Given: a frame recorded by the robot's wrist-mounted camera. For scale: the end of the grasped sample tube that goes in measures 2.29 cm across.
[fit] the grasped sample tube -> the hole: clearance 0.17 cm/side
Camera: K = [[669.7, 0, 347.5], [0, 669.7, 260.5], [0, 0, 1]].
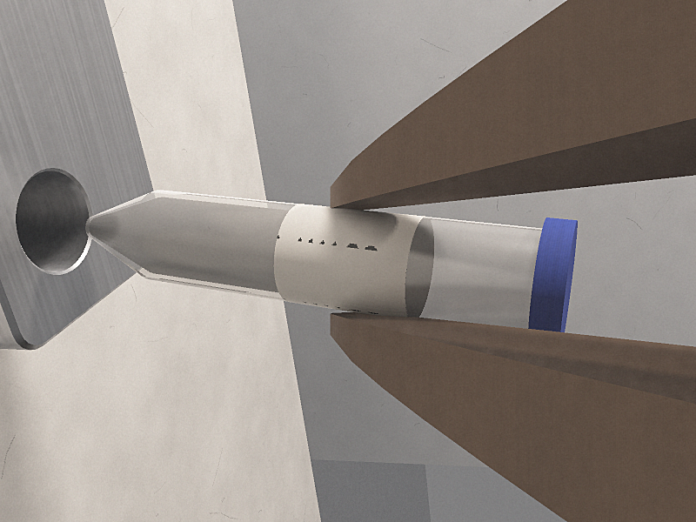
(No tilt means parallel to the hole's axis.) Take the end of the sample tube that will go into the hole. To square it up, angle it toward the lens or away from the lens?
Toward the lens
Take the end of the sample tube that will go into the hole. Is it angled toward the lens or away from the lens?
Away from the lens
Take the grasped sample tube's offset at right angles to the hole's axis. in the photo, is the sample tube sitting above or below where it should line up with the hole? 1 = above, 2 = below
2
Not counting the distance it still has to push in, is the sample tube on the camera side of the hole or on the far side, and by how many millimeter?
On the far side, 5.5 mm.
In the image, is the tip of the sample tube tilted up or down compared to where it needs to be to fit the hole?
up
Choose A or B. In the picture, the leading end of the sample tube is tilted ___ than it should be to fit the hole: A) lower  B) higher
B
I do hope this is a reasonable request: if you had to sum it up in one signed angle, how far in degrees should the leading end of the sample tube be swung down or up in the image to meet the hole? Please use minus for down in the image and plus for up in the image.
-7°
